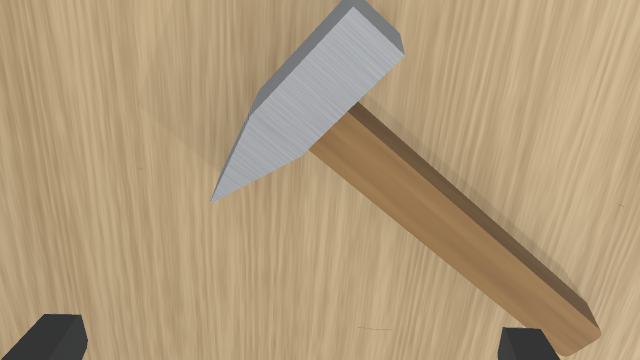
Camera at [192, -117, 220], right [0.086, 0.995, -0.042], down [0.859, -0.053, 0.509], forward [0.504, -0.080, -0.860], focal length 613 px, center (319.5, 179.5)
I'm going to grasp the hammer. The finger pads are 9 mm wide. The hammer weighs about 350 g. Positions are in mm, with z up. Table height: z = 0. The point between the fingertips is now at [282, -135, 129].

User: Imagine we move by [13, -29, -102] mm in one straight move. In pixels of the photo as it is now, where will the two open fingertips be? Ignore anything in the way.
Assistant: [123, 155] and [356, 160]

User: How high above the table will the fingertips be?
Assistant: 26 mm

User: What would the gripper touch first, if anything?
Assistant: Nothing

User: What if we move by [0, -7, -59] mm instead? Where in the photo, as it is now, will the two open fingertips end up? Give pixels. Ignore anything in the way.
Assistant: [136, 182] and [430, 189]

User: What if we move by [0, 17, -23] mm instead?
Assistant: [191, 254] and [554, 264]
